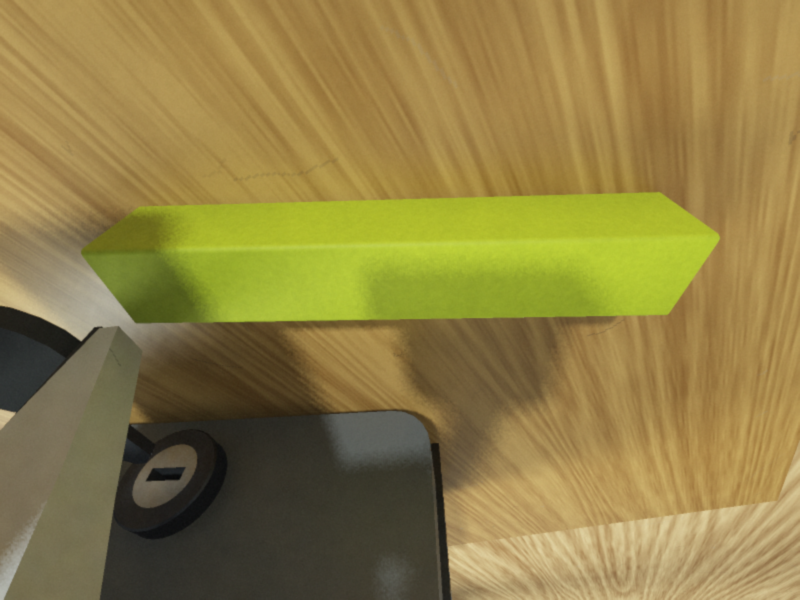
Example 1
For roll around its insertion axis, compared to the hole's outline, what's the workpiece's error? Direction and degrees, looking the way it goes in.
Counterclockwise 4°
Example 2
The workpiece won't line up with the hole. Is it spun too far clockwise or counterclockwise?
It's spun 4° too far counterclockwise.
